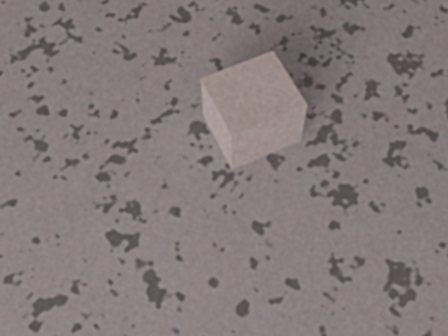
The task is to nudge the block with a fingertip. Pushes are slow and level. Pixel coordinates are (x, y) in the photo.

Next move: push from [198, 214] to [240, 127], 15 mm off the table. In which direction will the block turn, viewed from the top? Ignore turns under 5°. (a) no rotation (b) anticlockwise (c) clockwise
a

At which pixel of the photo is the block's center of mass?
[252, 110]

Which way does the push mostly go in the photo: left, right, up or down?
up
